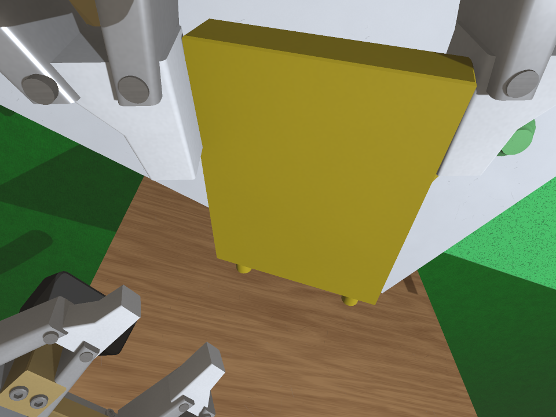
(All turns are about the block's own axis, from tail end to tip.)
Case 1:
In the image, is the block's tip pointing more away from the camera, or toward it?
away
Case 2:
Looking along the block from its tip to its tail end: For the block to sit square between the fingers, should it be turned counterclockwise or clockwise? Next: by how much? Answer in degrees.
clockwise, 19°
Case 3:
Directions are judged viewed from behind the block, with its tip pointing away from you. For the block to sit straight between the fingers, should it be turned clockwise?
no
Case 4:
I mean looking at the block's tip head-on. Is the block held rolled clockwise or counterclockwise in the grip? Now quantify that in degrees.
counterclockwise, 19°
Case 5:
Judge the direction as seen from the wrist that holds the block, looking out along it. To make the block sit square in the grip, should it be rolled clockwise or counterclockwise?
counterclockwise
